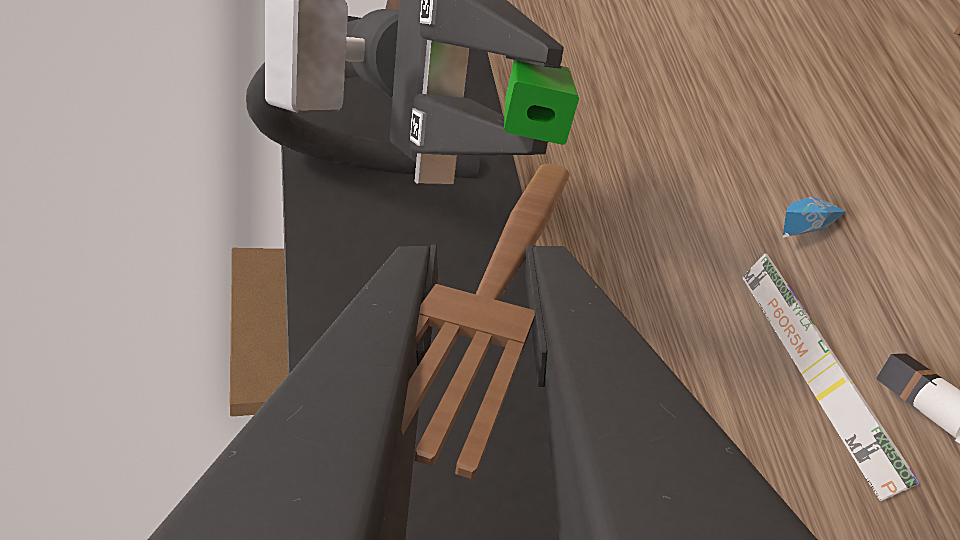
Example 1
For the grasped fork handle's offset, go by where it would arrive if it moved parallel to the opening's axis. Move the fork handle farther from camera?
Yes

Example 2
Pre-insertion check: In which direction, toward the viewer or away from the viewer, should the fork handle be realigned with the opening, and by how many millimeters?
Away from the viewer, 1 mm

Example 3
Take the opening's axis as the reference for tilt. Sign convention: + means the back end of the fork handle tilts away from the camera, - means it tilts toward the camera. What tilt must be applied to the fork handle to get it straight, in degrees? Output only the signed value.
+6

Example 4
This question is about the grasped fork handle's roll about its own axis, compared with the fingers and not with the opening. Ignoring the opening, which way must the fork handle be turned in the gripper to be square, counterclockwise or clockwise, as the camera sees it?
It must be turned counterclockwise in the gripper.

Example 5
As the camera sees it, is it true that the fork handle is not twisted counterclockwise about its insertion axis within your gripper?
Yes

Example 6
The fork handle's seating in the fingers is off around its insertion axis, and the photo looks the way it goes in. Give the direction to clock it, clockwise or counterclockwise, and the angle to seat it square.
counterclockwise, 8°

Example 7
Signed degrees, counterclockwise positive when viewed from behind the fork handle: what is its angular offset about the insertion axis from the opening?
+4

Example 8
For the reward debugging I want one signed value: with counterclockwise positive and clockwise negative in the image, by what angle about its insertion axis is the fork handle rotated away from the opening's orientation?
4°

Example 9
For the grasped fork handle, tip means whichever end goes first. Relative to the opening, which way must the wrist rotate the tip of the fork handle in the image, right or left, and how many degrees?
Left, 12 degrees

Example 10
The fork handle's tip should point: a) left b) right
a

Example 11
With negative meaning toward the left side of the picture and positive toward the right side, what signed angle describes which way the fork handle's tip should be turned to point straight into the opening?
-12°

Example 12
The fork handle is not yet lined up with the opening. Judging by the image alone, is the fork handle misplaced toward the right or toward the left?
Toward the right

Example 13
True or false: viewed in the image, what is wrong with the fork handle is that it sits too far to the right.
True
